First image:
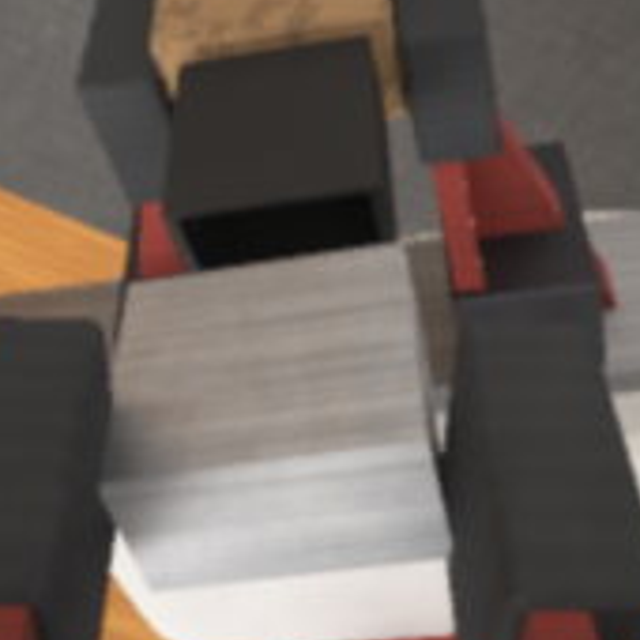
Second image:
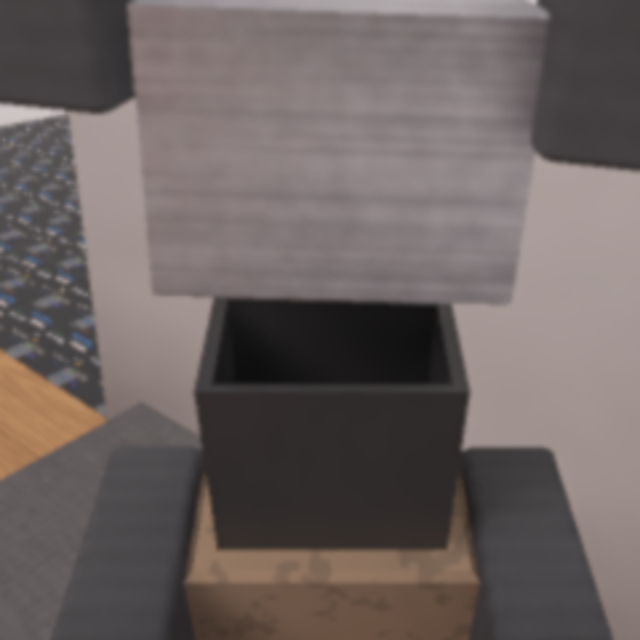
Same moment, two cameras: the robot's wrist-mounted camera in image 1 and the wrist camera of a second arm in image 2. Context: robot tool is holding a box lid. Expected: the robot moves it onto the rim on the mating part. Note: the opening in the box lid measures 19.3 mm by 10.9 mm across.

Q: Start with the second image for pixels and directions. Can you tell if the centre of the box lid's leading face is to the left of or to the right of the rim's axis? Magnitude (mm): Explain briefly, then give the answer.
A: Leading end at (332, 251), rim at (332, 338)
Gap along the axis ≈ 7.8 mm
Pushed straight on, it lands at (332, 337)
Its miss has a component of 0.1 px to the left
Scale that way ≈ 13.65 px/mm
Offset = 0.1 / 13.65 = 0.0 mm
So: 0.0 mm
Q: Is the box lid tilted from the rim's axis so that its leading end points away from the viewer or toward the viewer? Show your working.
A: Leading end at (332, 251)
10 mm back along its center line: (337, 109)
If it were straight, that would be at (332, 117)
The difference has a component of 10.3 px away from the viewer
At about 7.13 px/mm, that's 10.3 / 7.13 = 1.4 mm
Its back end leans asin(1.4 / 10) = 8° that way, so its leading end points toward the viewer
So: Toward
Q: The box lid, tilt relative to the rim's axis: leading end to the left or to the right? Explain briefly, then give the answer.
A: Leading end at (332, 251)
10 mm back along its center line: (337, 109)
If it were straight, that would be at (332, 117)
The difference has a component of 5.4 px to the right
At about 16.4 px/mm, that's 5.4 / 16.4 = 0.3 mm
Its back end leans asin(0.3 / 10) = 2° that way, so its leading end points to the left
So: Left
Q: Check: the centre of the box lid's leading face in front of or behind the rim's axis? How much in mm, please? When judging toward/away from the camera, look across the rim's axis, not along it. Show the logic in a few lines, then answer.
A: The second image: leading end at (332, 251), rim at (332, 338)
The first image: leading end at (281, 317), rim at (282, 238)
Let g be the gap along the axis, d the offset away from the second image's camera, and s the offset to the right in the second image
s ≈ 0.0 mm
In the second image it looks 5.8 mm out along the axis: 0.73 g + 0.68 d = 5.8
In the first image it looks 6.1 mm out along the axis: 0.8 g - 0.58 d - 0.13 s = 6.1
Solving: g = 7.8 mm, d = 0.2 mm
So: 0.2 mm behind
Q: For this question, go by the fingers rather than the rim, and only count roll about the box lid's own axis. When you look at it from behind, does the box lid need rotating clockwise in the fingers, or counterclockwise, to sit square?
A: clockwise
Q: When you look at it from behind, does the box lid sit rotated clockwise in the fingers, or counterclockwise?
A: counterclockwise
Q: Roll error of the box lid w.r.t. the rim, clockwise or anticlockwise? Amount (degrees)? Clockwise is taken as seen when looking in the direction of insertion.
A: 0°
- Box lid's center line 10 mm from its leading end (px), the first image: (280, 428)
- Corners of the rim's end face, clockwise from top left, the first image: (160, 215), (382, 185), (400, 260), (193, 286)
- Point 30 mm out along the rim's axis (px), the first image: (279, 629)
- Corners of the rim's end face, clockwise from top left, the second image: (213, 293), (450, 293), (470, 391), (193, 391)
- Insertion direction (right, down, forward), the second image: [0.00, 0.84, 0.55]
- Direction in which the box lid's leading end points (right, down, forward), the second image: [-0.03, 0.91, 0.42]
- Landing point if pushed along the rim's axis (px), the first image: (282, 237)
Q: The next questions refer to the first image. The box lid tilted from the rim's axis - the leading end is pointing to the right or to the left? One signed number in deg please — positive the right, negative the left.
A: 0
